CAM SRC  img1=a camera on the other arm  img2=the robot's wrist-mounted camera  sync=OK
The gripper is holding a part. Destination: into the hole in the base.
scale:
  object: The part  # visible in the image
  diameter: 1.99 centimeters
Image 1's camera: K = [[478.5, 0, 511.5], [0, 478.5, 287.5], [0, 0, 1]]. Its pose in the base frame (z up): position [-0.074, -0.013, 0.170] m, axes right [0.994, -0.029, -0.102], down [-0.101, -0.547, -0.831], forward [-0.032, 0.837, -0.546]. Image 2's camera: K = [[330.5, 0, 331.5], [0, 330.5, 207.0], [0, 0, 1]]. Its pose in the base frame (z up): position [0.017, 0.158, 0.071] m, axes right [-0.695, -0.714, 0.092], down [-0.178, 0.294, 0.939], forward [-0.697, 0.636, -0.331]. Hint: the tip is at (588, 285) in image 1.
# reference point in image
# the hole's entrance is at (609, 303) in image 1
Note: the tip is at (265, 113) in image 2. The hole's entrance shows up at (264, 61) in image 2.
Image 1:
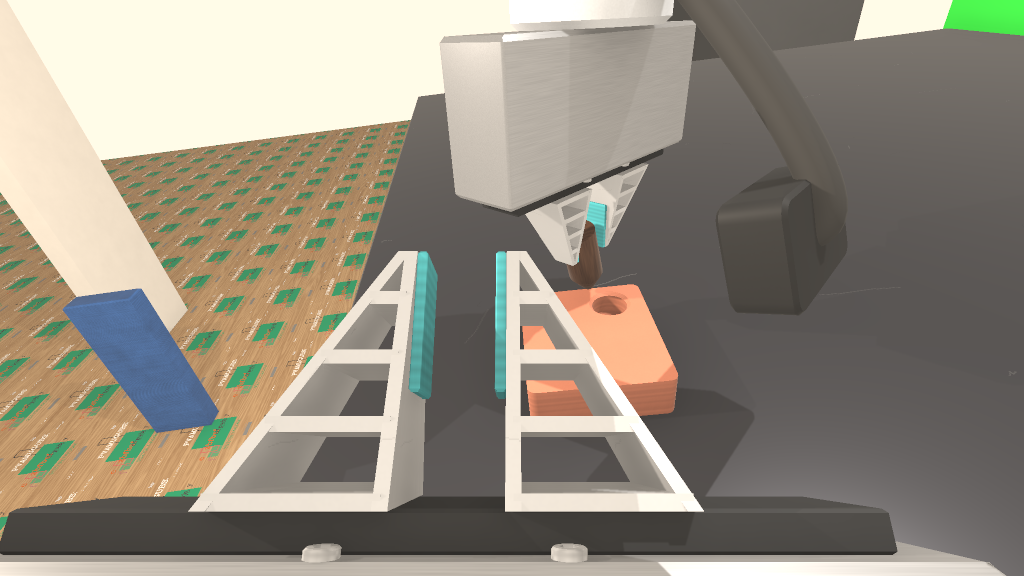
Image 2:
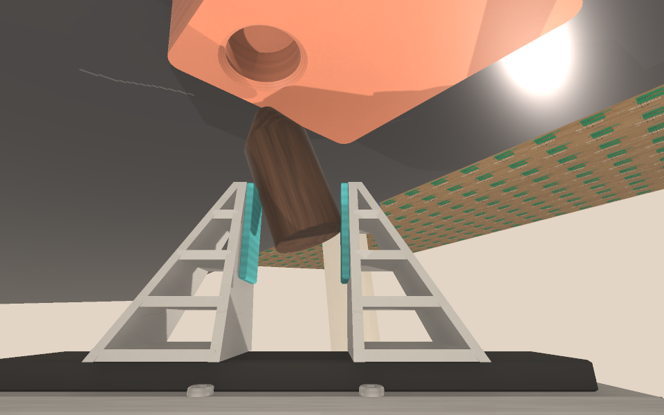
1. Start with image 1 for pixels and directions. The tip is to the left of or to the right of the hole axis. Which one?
Left

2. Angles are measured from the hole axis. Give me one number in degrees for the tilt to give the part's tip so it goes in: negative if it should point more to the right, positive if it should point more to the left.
+7°

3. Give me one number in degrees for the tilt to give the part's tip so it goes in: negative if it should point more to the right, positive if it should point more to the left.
+7°

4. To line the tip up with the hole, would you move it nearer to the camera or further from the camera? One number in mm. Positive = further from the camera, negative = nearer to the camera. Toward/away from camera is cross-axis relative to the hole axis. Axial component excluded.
-11.9

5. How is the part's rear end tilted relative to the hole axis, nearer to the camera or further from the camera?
Nearer

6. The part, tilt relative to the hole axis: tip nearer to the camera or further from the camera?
Further
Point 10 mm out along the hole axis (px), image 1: (609, 288)
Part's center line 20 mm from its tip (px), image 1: (583, 262)
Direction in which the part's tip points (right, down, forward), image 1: [0.26, 0.67, 0.69]
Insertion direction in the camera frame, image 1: [0.10, 0.83, 0.55]
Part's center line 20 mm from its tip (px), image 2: (284, 165)
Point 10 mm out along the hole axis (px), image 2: (264, 91)
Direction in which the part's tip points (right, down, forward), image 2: [-0.35, -0.87, 0.33]
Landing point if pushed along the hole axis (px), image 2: (264, 101)
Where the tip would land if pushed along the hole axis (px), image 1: (588, 291)
